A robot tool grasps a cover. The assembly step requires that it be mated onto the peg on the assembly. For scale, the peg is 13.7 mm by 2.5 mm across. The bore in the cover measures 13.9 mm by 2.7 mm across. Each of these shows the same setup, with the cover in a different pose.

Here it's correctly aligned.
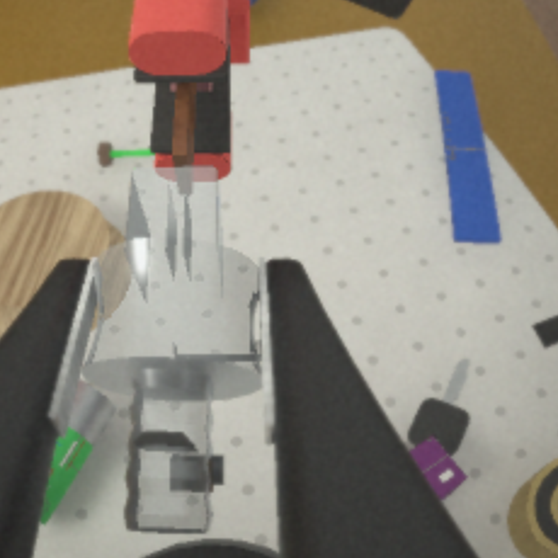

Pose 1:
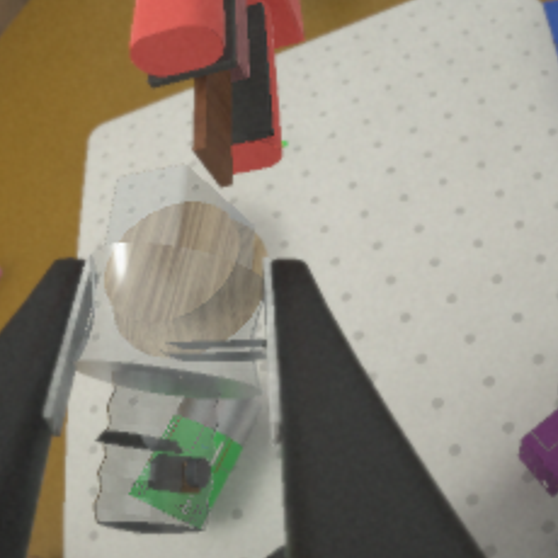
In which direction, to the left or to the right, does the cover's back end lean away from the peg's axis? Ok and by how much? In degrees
left, 5°
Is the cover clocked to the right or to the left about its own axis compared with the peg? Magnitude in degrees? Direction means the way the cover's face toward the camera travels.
left, 7°
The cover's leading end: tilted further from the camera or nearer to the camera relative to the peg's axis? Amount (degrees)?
nearer, 3°
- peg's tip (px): (213,169)
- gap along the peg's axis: 7 mm

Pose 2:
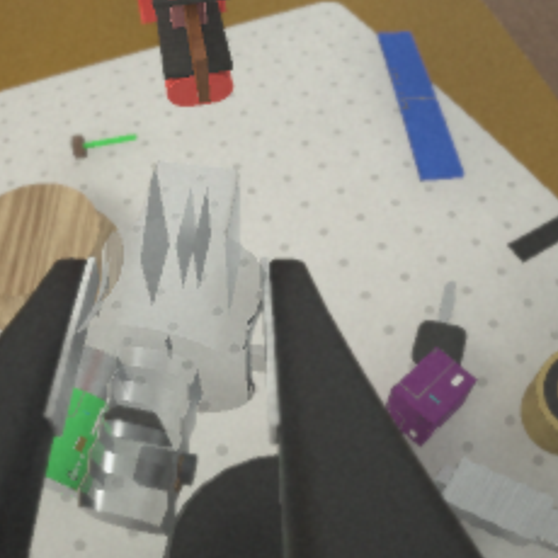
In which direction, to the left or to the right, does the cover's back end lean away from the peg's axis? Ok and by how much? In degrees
left, 18°
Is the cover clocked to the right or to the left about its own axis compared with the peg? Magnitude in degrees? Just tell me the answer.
0°
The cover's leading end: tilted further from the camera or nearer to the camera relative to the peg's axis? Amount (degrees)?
further, 9°
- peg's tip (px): (203,81)
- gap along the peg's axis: 31 mm

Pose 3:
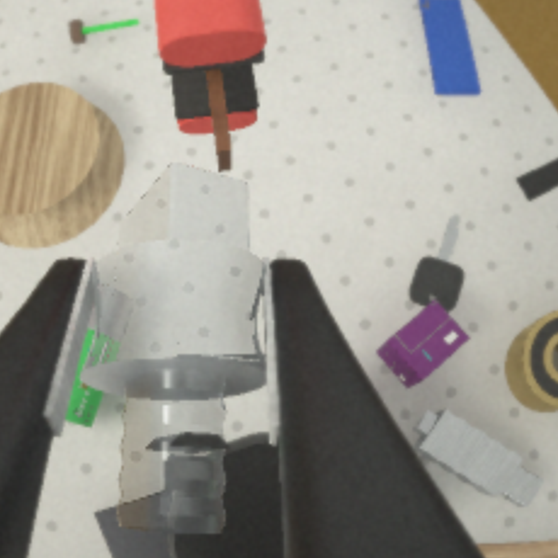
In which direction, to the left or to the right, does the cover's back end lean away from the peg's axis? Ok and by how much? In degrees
left, 7°
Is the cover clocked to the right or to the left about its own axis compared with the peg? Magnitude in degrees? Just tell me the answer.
right, 30°
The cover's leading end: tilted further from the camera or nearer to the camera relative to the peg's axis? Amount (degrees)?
further, 18°
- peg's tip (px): (225,161)
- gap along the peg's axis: 6 mm

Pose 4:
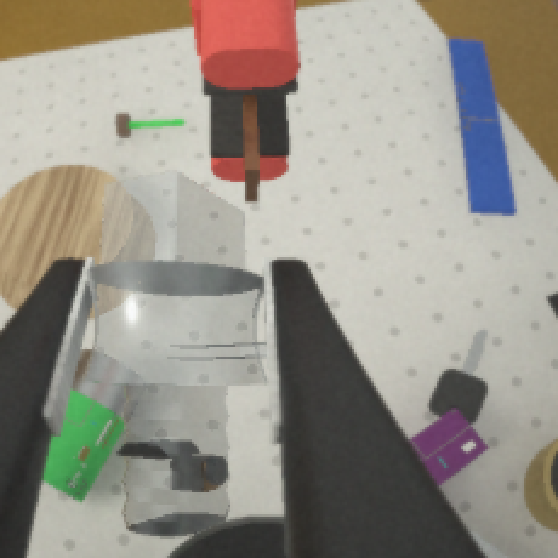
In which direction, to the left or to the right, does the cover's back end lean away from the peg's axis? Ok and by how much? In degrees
right, 1°
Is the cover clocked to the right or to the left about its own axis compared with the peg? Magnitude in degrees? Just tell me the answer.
left, 25°
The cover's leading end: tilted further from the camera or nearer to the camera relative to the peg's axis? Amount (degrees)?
nearer, 7°
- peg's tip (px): (252,187)
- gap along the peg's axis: 5 mm

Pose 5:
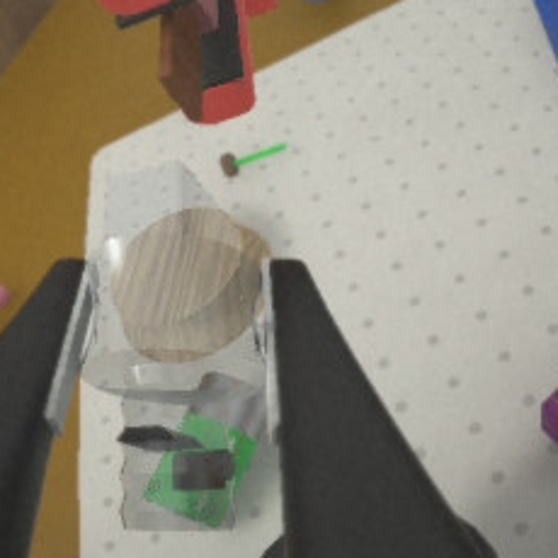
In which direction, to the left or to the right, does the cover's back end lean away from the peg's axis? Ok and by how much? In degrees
0°
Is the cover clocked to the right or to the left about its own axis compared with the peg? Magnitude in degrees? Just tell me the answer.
right, 1°
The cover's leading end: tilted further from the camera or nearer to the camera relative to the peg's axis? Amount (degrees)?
0°
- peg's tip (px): (181,99)
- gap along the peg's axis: 19 mm

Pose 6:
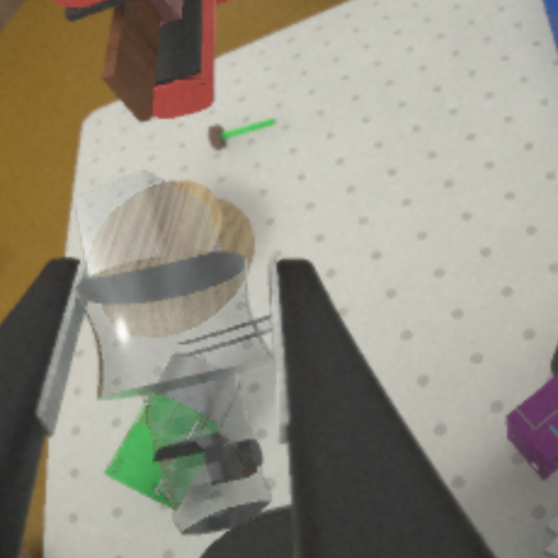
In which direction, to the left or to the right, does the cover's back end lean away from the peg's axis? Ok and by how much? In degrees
right, 16°
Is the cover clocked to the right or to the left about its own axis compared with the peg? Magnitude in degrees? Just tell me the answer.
left, 1°
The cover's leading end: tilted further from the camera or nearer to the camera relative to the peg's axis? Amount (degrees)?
nearer, 6°
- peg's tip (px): (127,100)
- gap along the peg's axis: 16 mm

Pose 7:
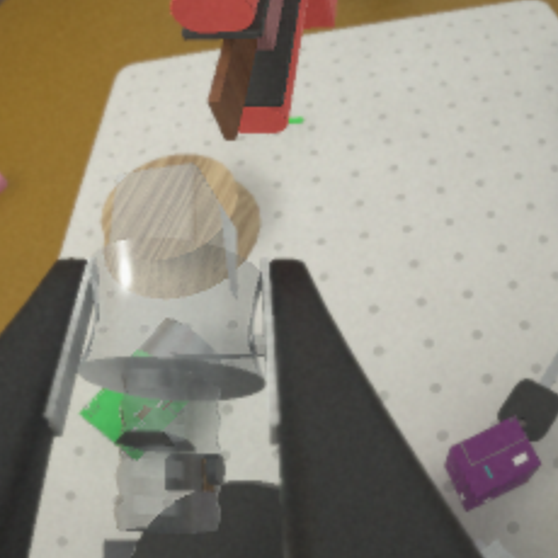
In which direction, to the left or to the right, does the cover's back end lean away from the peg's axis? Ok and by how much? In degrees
right, 11°
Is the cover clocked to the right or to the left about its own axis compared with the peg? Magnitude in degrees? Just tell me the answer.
left, 1°
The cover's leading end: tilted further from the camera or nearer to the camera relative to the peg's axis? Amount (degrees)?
further, 5°
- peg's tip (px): (222,122)
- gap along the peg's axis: 22 mm
